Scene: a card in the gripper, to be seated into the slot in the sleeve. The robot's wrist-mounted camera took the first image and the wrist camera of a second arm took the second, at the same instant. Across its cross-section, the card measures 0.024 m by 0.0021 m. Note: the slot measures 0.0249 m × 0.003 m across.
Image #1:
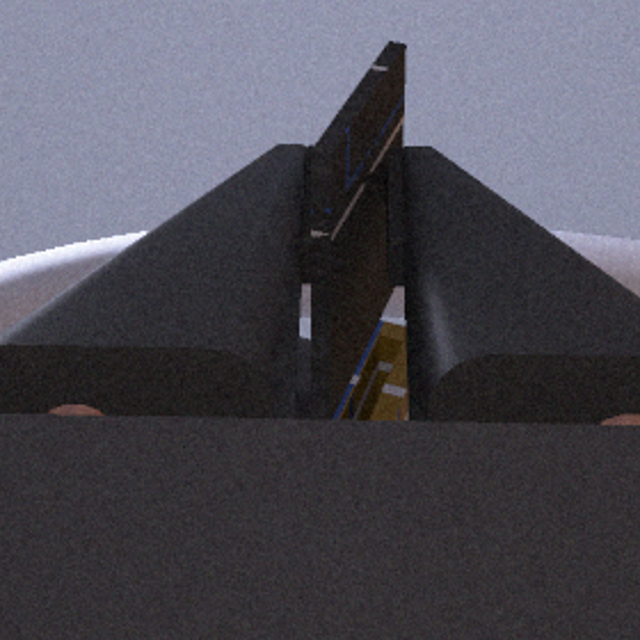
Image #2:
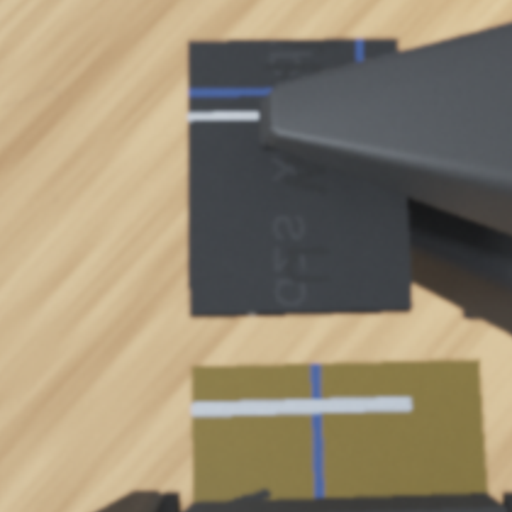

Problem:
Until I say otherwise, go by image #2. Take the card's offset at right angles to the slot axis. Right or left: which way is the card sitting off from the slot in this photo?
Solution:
left
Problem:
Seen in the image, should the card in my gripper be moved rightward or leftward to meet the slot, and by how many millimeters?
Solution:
Rightward, 3.5 mm
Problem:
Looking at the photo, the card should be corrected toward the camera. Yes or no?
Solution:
No
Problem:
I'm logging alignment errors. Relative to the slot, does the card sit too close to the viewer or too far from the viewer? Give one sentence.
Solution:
It sits too close to the viewer.
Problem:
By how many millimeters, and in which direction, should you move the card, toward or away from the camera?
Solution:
1.4 mm away from the camera
